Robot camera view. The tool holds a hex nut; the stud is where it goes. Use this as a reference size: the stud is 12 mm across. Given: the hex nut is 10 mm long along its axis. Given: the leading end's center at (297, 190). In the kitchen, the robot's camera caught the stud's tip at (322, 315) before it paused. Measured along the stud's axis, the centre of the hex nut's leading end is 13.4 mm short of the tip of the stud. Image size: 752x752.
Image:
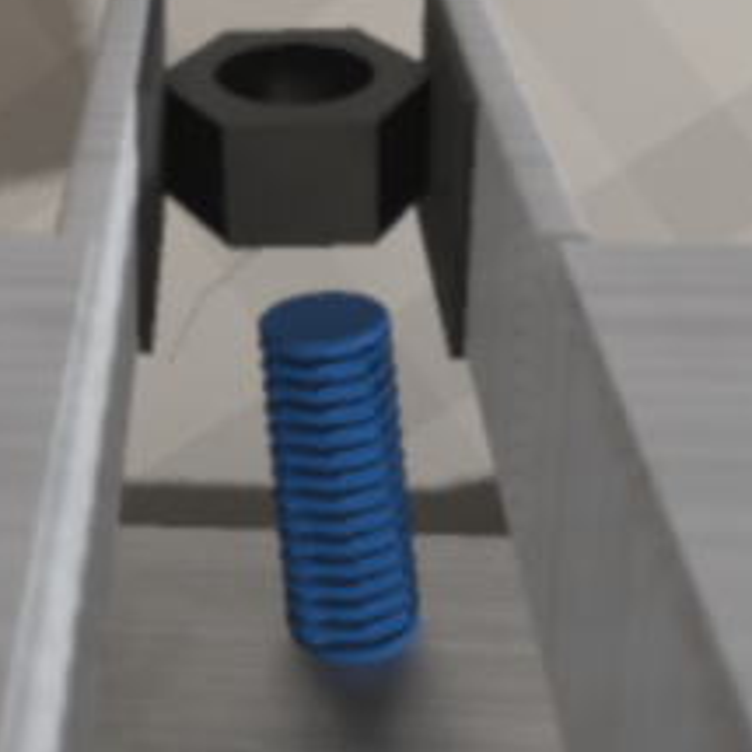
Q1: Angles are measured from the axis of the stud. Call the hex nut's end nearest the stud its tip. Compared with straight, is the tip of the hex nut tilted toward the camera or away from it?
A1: The tip is tilted 8.4° away from the camera.
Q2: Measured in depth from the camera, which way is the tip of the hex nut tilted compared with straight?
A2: Away from the camera
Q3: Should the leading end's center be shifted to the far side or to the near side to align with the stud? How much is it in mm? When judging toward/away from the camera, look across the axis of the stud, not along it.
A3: far side, 7 mm
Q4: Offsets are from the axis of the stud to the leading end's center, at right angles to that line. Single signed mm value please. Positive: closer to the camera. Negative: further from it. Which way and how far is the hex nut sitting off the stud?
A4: 7
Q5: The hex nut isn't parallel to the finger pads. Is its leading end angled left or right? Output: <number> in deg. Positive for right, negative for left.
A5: 2.3
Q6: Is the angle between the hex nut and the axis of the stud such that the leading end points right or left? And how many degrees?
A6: left, 4.1 degrees
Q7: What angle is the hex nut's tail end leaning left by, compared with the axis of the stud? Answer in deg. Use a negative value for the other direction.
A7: -4.1
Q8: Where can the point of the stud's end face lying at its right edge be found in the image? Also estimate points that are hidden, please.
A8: (389, 309)
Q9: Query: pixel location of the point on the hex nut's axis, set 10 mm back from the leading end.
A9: (294, 74)
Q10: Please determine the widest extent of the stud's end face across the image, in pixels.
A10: 134 px
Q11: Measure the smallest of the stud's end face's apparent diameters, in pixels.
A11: 54 px
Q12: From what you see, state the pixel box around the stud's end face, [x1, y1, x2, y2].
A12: [256, 289, 390, 344]
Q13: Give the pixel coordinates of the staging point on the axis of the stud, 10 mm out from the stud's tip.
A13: (311, 202)
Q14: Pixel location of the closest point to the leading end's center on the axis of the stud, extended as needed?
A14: (307, 164)
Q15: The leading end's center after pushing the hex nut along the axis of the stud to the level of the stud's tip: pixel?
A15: (313, 349)
